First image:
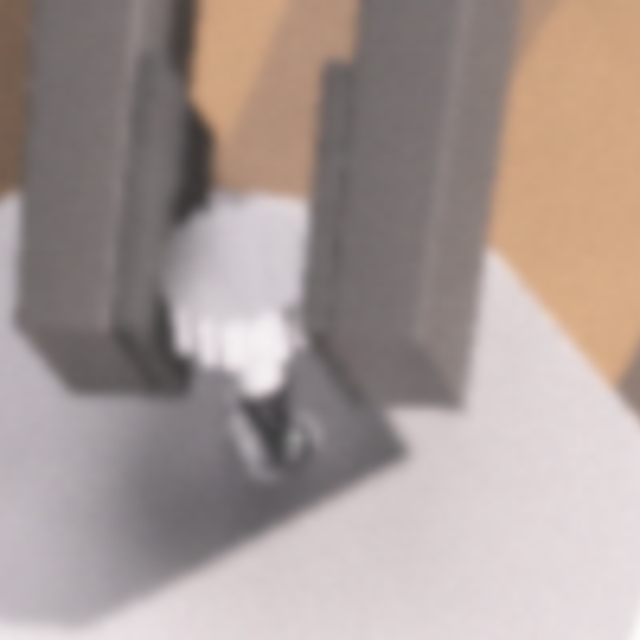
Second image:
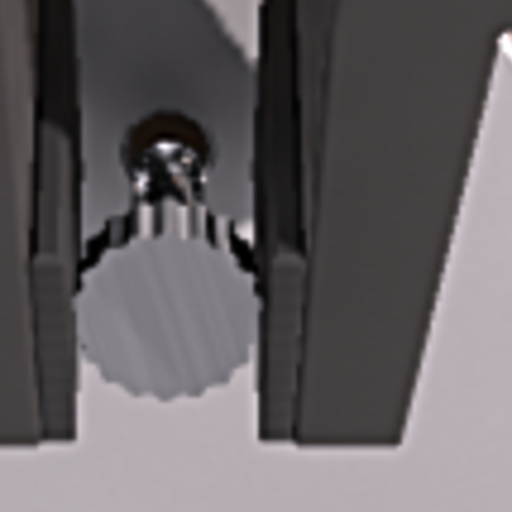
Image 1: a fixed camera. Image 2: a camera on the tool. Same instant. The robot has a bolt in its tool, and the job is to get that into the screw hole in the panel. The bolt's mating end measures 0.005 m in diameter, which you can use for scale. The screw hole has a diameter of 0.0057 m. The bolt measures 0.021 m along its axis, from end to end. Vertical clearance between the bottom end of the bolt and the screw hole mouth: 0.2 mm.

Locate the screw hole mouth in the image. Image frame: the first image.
(273, 439)

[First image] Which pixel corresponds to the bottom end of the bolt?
(268, 454)

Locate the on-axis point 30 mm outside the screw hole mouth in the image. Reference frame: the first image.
(229, 163)

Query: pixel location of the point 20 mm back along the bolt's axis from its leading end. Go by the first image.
(239, 272)

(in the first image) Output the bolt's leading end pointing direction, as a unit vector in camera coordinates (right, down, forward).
[0.04, 0.75, 0.66]

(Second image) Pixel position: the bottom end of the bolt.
(167, 173)

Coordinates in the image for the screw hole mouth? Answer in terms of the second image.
(168, 152)

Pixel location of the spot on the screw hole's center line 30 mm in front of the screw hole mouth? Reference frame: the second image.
(168, 369)

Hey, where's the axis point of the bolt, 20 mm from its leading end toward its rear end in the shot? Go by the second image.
(167, 312)

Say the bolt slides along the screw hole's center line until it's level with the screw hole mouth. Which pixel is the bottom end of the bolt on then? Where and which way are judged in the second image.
(167, 172)

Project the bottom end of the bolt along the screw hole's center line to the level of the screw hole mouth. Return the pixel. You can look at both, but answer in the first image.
(268, 455)

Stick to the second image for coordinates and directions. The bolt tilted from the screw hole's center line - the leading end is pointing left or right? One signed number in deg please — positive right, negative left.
0

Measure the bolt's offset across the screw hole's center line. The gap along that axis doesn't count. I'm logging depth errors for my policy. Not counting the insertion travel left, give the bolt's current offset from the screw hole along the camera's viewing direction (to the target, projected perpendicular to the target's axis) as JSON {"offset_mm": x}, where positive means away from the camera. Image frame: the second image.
{"offset_mm": 1.5}

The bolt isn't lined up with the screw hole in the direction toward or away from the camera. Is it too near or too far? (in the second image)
Too far
